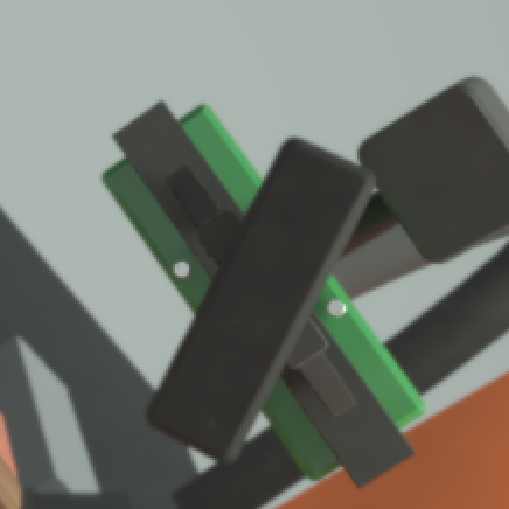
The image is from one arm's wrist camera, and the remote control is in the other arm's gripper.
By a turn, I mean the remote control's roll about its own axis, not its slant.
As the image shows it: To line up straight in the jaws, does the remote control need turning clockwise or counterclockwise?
clockwise
